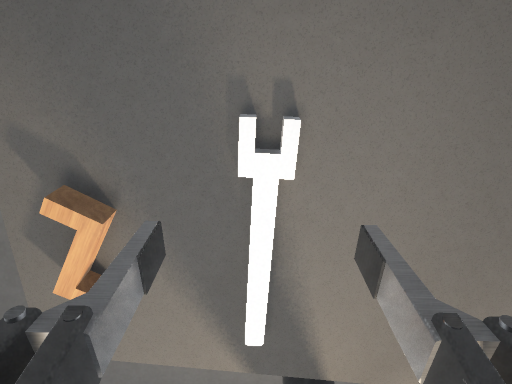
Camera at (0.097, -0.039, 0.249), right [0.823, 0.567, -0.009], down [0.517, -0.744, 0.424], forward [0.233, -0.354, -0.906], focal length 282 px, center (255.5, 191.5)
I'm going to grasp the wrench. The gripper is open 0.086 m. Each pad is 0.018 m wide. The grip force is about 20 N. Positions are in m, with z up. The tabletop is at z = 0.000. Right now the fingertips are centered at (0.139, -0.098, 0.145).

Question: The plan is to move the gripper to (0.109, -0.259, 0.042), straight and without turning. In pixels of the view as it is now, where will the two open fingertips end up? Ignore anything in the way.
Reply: (92, 277) and (182, 278)

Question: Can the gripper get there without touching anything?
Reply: Yes

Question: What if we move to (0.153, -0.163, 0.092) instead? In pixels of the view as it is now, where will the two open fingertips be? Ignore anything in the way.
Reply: (162, 268) and (284, 270)

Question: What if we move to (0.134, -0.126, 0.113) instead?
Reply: (150, 236) and (299, 239)
